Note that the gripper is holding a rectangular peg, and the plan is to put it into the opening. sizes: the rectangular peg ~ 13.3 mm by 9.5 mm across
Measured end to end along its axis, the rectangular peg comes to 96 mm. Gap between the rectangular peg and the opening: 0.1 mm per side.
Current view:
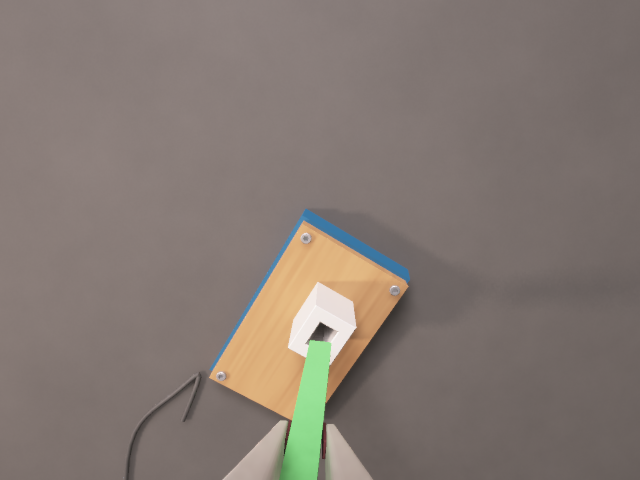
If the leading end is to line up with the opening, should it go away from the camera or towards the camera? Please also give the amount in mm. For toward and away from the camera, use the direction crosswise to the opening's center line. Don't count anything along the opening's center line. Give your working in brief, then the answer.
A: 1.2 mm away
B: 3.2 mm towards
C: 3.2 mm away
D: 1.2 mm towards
Leading end at (319, 354), opening at (321, 338)
Gap along the axis ≈ 16.6 mm
Pushed straight in, it lands at (320, 336)
Its miss has a component of 2.2 px towards the camera
Scale that way ≈ 1.88 px/mm
Offset = 2.2 / 1.88 = 1.2 mm
Final answer: A

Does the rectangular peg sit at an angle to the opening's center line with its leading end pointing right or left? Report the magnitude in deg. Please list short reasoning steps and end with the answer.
Leading end at (319, 354)
50 mm back along its center line: (307, 433)
If it were straight, that would be at (315, 437)
The difference has a component of 8.4 px left
At about 3.13 px/mm, that's 8.4 / 3.13 = 2.7 mm
Its rear end leans asin(2.7 / 50) = 3° that way, so its leading end points right
Final answer: right, 3°

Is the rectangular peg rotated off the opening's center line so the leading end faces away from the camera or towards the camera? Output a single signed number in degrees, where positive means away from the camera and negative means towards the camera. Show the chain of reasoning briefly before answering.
If it were straight, the rectangular peg would be seen about 31° from end-on
It's seen about 29° from end-on
Its rear end leans 31 - 29 = 2° towards the camera, so its leading end points away from the camera
Final answer: 2

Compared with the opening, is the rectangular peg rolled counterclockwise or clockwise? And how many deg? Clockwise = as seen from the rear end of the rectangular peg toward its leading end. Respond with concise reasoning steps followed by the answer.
Across its leading end, its midline runs from (310, 353) to (329, 355)
Matched to the opening, that would run from (311, 349) to (327, 359)
So it's rolled about 27° counterclockwise
Final answer: counterclockwise, 27°

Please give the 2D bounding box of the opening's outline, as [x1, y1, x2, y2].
[305, 322, 337, 353]

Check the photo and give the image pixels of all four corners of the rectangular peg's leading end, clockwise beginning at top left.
(311, 340), (330, 342), (328, 368), (309, 366)

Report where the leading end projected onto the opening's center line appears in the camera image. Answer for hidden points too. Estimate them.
(320, 356)

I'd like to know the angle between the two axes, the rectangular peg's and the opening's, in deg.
3°
